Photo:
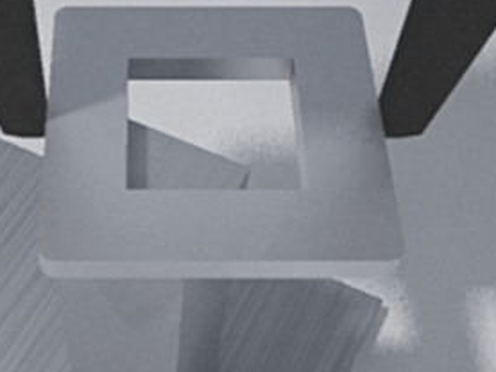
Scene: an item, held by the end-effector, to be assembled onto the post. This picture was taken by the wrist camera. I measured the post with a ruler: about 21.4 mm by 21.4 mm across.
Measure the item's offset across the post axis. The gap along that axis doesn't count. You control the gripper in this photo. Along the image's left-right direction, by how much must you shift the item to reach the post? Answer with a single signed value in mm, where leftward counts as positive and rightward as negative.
+8.3 mm
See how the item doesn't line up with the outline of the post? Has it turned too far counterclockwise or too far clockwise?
counterclockwise
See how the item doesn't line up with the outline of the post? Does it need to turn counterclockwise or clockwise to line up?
clockwise
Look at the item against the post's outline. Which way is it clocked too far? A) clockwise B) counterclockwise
B
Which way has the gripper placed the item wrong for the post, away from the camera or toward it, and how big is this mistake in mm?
Away from the camera, 8.4 mm.
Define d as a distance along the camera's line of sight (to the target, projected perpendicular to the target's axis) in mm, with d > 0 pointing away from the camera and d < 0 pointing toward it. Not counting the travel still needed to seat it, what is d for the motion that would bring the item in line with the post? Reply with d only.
-8.4
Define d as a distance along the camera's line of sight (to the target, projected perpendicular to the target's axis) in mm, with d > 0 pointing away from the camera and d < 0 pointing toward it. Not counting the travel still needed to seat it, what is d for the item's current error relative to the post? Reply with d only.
8.4
